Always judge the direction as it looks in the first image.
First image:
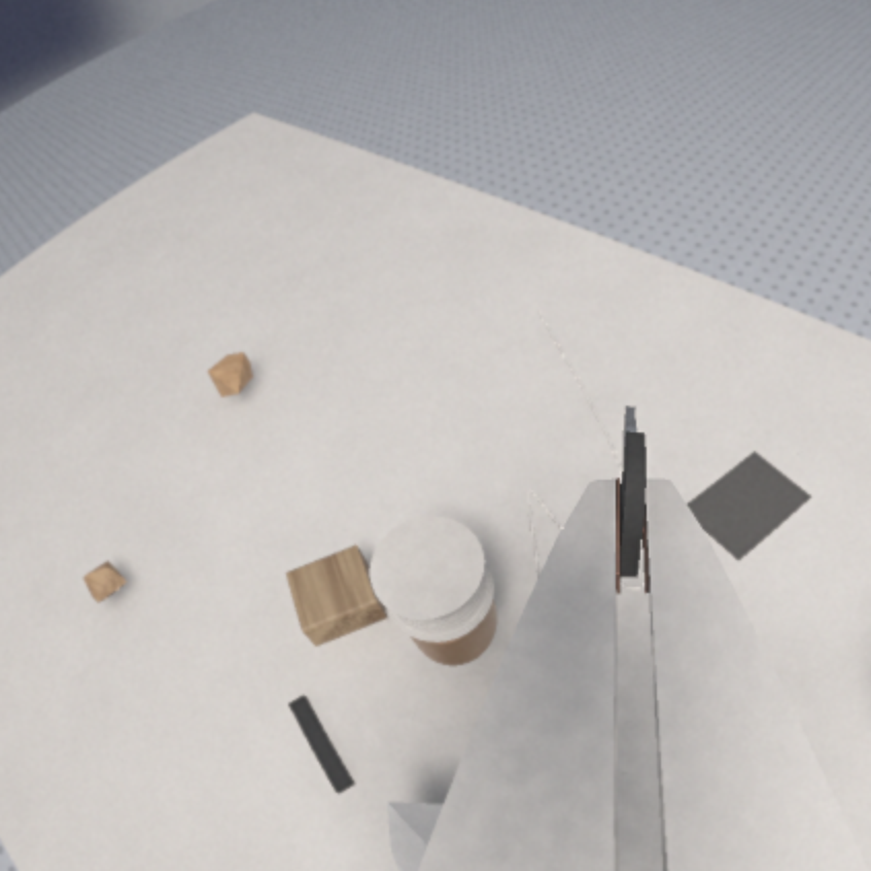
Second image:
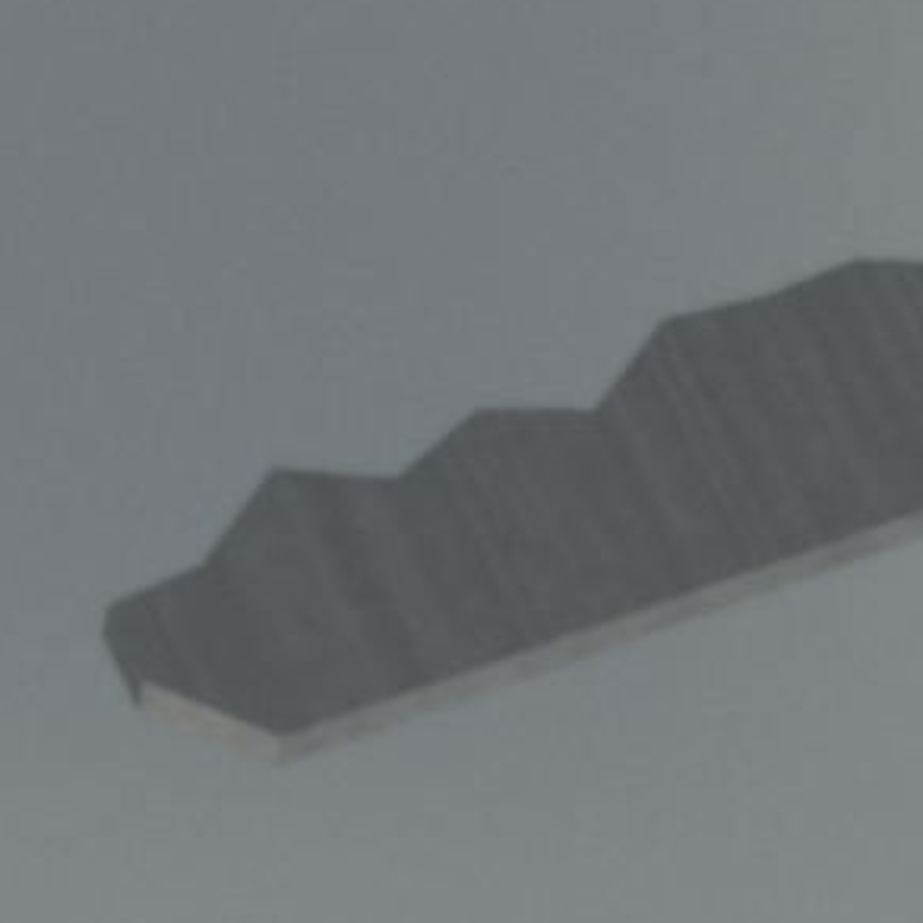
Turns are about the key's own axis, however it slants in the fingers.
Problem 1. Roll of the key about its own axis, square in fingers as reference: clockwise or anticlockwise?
Clockwise
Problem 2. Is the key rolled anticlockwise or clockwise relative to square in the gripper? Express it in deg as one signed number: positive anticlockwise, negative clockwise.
-5
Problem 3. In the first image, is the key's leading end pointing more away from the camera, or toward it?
Away
